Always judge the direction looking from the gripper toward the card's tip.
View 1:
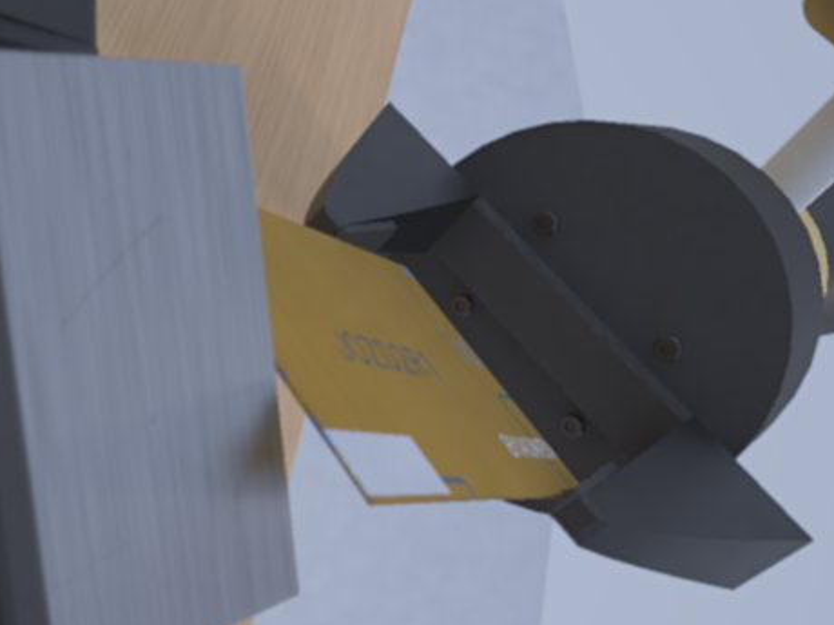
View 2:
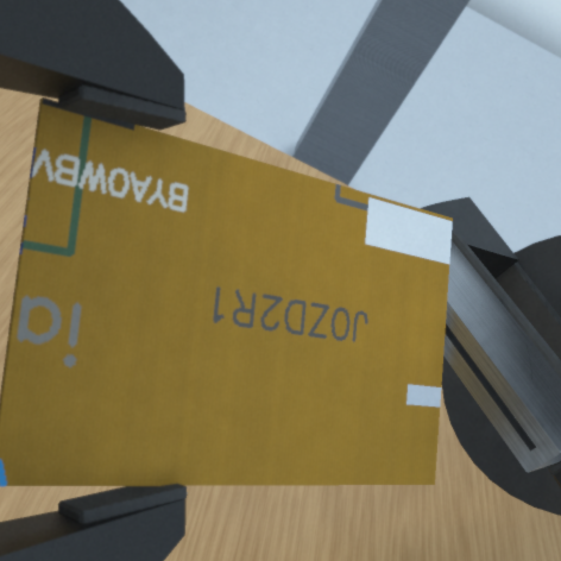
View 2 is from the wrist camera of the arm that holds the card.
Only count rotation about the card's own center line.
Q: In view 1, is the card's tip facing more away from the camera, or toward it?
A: toward

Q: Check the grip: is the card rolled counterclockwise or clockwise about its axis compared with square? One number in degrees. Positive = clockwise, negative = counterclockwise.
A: -2

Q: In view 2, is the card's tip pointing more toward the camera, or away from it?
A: away
